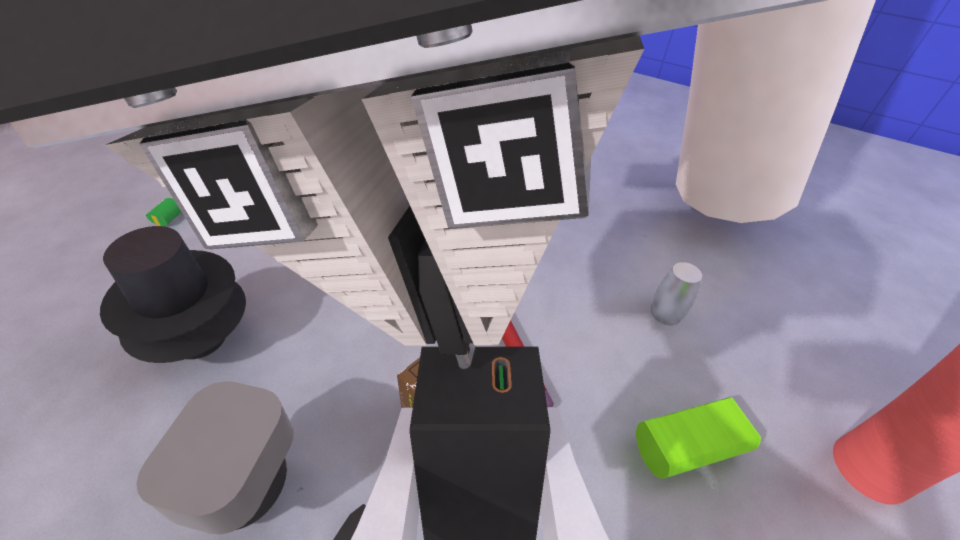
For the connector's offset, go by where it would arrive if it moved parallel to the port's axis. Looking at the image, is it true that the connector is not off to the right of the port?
Yes

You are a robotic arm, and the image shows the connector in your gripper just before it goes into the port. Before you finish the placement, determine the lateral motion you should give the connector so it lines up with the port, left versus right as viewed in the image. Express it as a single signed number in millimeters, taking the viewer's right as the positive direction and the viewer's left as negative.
+7.0 mm

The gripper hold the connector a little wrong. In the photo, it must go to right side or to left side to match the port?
Right side

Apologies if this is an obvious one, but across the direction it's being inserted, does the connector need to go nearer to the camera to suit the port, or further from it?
nearer

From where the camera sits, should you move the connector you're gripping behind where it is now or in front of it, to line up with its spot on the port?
In front

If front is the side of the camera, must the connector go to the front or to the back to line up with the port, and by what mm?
To the front, 3.0 mm.

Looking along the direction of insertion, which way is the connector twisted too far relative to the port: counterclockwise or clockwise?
clockwise

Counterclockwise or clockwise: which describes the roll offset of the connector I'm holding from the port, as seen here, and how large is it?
Clockwise, 11°.

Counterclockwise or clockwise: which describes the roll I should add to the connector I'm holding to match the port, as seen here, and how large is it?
Counterclockwise, 11°.

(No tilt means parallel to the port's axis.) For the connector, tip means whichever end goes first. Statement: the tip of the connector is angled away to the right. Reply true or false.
true

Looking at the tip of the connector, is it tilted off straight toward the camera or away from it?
Away

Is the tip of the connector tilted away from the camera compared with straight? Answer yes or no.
yes
